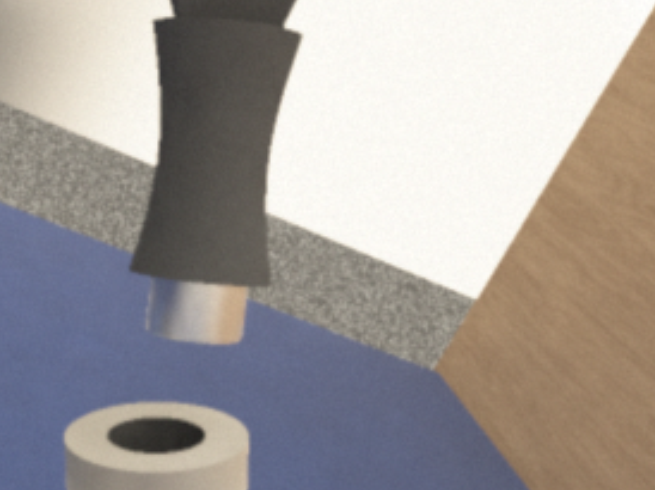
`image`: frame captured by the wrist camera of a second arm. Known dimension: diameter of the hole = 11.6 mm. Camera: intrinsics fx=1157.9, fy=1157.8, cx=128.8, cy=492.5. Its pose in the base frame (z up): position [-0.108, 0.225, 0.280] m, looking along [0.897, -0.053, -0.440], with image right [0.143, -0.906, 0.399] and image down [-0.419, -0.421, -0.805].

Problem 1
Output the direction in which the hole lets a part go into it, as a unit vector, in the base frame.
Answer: [0.00, -0.42, -0.91]

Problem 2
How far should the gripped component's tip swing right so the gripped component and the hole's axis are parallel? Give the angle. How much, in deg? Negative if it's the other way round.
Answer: +6

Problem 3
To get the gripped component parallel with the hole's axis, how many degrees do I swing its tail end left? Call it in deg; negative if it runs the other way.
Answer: +6

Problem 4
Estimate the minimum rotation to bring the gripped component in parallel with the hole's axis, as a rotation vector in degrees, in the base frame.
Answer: [-5, -9, 4]

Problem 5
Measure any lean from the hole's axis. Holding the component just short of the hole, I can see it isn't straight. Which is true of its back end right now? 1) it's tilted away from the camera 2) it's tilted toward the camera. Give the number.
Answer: 1

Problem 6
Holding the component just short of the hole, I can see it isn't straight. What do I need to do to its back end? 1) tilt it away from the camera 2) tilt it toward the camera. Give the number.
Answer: 2

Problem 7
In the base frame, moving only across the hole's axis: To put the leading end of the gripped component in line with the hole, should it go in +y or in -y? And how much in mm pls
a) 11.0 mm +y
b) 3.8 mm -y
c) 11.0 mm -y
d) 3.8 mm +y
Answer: d

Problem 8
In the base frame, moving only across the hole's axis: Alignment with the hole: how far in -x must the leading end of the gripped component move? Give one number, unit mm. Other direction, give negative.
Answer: +0.1
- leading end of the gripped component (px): (193, 335)
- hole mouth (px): (156, 434)
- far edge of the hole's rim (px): (157, 416)
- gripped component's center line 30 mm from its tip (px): (225, 49)
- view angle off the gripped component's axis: 82°
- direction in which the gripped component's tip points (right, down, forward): [-0.10, 0.96, 0.27]
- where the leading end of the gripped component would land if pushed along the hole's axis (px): (192, 435)
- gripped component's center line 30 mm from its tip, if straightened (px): (196, 47)
